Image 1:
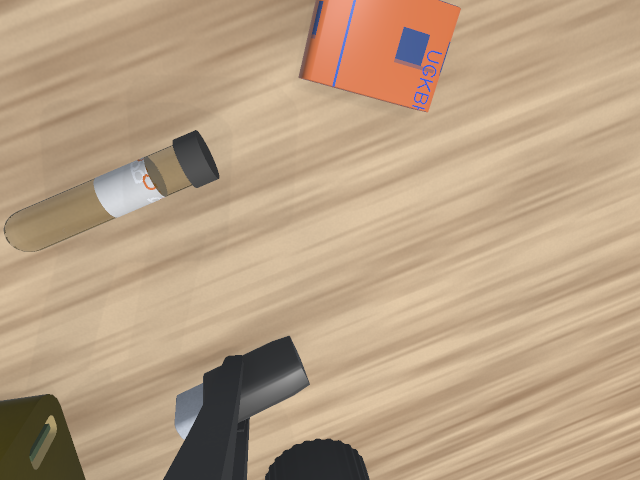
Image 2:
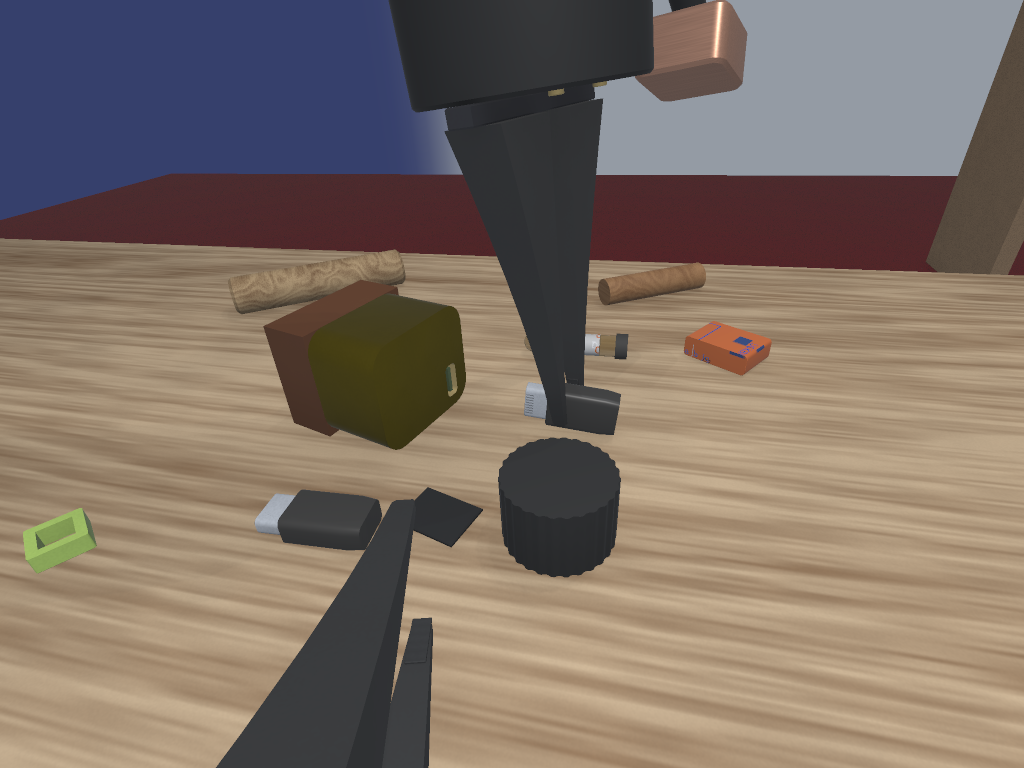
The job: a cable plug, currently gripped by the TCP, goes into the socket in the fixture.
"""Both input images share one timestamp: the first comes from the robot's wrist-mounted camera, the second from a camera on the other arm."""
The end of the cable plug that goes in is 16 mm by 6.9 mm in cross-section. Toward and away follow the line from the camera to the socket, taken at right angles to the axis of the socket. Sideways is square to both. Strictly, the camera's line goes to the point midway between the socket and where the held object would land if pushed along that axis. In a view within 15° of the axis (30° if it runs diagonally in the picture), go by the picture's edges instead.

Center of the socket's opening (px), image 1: (44, 441)
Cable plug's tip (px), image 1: (180, 416)
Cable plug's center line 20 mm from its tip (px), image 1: (238, 388)
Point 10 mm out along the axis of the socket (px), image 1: (78, 435)
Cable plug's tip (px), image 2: (526, 398)
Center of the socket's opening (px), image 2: (451, 379)
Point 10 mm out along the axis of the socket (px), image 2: (468, 384)
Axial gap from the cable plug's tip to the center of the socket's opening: 40.6 mm
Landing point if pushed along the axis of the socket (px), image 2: (453, 378)
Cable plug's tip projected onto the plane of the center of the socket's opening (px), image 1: (42, 438)

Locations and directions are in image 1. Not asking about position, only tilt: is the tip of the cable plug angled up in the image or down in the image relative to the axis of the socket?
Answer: Down

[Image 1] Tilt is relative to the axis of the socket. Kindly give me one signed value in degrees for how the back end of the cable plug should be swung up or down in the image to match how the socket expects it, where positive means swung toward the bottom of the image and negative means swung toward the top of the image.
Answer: +17°

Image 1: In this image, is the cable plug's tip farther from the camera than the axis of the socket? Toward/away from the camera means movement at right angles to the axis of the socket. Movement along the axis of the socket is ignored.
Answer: No

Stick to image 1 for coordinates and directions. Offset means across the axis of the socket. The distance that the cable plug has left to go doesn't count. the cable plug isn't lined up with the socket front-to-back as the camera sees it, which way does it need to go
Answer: back, away from the camera

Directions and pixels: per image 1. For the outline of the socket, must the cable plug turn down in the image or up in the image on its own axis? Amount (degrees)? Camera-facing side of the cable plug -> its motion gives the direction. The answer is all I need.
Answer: 0°

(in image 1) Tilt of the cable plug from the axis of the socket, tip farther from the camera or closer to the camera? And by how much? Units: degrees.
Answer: 7° farther

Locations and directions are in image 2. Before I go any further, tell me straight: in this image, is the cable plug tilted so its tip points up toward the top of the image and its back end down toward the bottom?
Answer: No

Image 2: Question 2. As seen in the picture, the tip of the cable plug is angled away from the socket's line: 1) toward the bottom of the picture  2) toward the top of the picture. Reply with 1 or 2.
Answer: 1
